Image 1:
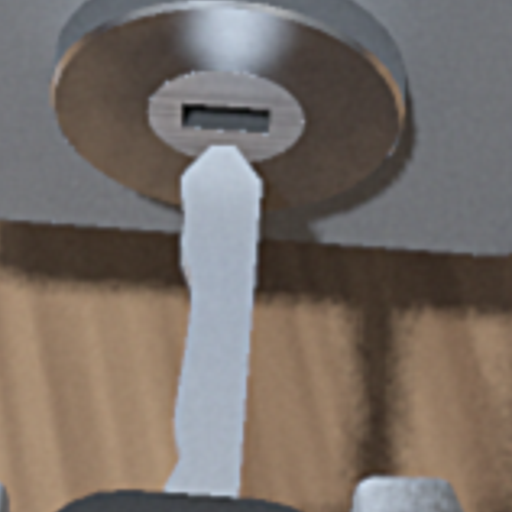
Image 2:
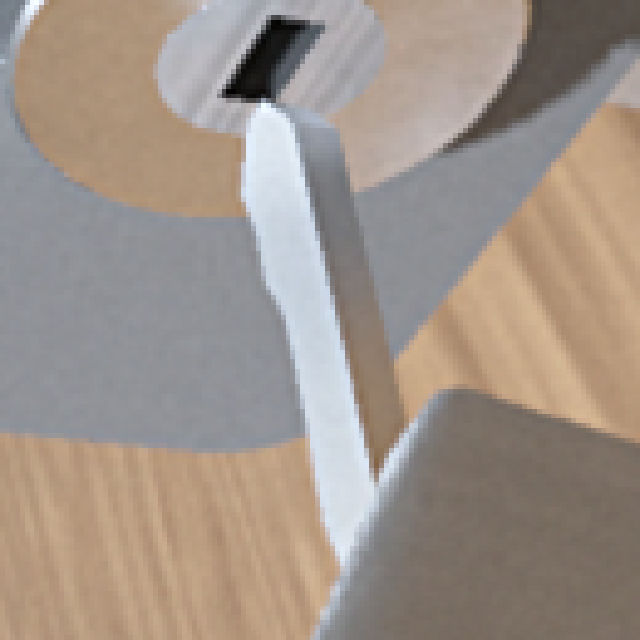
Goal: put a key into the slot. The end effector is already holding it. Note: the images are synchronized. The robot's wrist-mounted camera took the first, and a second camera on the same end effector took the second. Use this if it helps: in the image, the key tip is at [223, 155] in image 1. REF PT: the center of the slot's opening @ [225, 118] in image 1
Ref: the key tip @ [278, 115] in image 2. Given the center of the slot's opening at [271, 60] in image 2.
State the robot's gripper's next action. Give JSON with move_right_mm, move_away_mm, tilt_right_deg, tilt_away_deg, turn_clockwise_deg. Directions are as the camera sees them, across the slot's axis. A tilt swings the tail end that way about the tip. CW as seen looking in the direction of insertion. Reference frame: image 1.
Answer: {"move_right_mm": 0.0, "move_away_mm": 0.4, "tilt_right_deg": 0, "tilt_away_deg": 0, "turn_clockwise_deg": 0}
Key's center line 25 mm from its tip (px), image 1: [198, 450]
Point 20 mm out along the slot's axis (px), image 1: [206, 344]
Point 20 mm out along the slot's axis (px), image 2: [343, 382]
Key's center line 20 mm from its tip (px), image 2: [352, 444]
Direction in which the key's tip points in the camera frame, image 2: [-0.20, -0.86, 0.48]
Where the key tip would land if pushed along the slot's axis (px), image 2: [265, 59]
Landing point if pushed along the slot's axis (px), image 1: [226, 115]
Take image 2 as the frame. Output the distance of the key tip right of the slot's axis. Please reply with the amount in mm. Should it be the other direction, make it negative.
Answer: -0.3
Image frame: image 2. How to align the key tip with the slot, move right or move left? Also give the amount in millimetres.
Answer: Right, 0.3 mm
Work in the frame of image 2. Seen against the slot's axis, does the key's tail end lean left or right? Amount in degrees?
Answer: 0 deg
